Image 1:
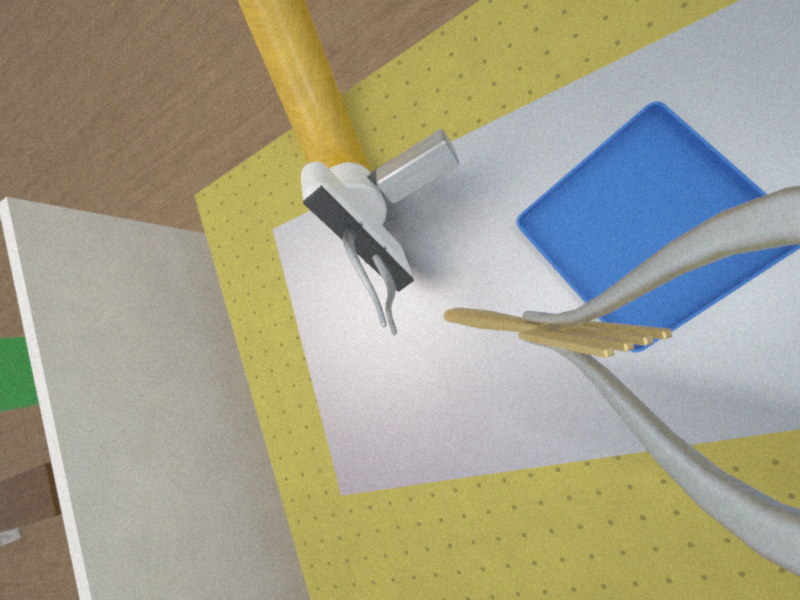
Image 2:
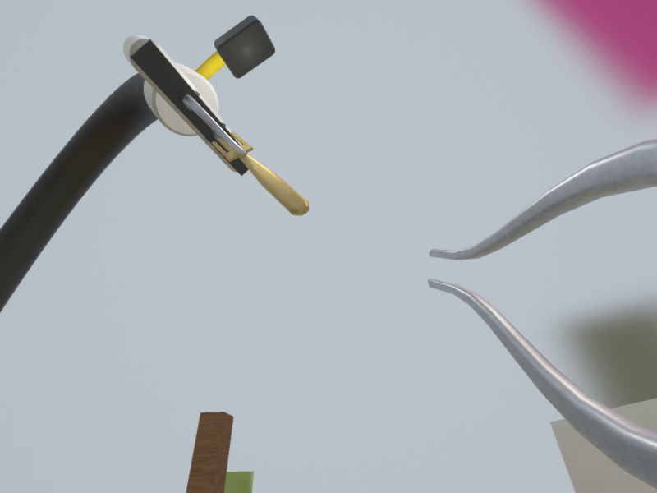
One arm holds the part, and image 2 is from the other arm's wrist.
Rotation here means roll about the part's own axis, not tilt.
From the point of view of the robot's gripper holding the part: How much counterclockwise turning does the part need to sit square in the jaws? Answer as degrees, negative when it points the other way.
-15

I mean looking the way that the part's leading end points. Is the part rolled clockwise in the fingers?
no

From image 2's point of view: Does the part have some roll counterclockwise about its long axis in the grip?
no

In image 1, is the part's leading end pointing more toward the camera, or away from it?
away
